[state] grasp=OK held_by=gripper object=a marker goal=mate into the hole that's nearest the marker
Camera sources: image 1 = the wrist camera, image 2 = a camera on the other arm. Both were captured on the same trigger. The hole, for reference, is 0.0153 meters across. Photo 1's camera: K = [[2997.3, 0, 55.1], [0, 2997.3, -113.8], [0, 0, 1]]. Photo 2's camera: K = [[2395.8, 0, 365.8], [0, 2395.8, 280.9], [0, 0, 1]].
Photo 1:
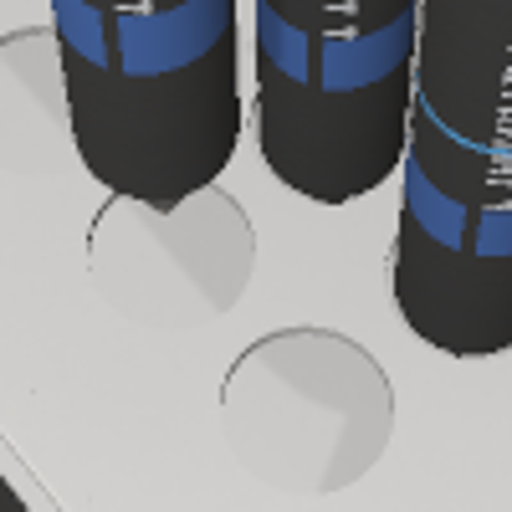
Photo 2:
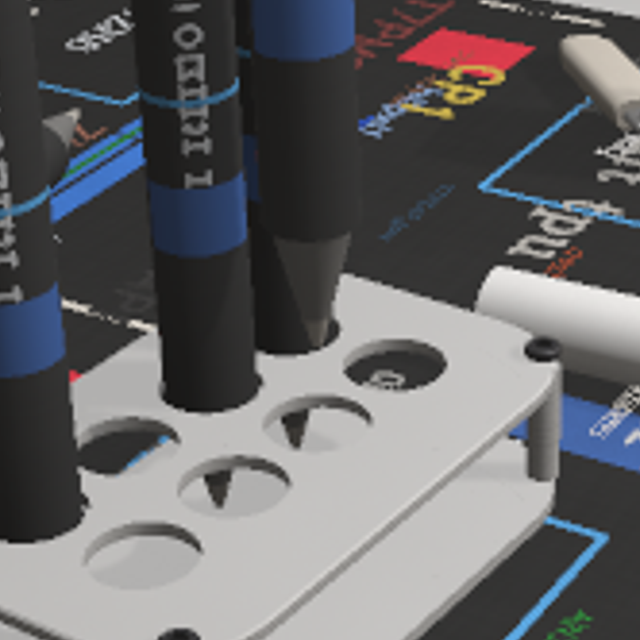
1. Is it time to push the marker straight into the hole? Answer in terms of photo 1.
Yes. It's lined up and straight, so push it straight in.
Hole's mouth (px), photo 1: [170, 250]
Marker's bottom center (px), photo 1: [164, 207]
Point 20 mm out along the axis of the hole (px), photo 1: [162, 169]
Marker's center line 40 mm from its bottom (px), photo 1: [145, 17]
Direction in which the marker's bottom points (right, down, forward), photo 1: [0.07, 0.45, 0.89]
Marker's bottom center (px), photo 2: [317, 345]
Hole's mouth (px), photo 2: [317, 422]
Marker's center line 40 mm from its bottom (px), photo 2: [304, 76]
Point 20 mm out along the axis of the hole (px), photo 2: [310, 297]
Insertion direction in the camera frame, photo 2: [0.03, 0.88, 0.47]
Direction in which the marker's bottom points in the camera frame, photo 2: [0.03, 0.88, 0.47]
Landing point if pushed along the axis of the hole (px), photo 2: [321, 422]
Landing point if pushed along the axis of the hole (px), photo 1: [169, 256]
